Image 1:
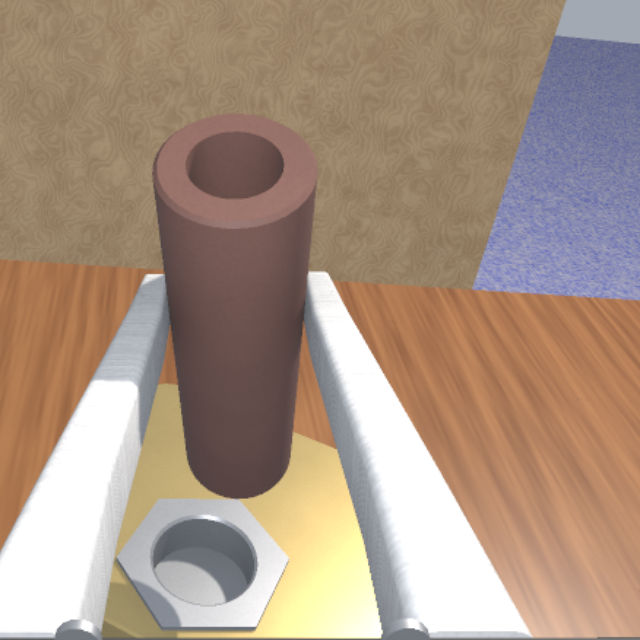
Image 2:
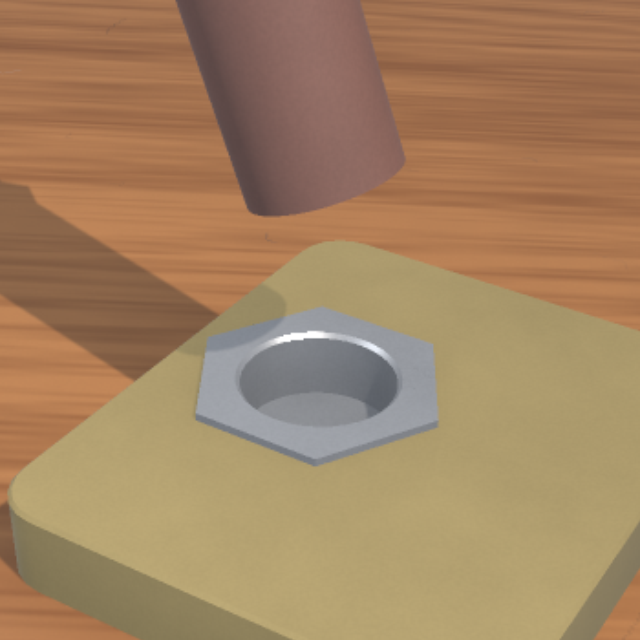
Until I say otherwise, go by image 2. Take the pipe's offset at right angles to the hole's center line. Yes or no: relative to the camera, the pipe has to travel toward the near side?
No
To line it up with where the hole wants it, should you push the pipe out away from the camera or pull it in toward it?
Push out
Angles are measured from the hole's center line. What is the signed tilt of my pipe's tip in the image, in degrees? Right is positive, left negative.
18°
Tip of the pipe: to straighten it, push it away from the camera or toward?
Away
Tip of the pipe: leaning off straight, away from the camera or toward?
Toward
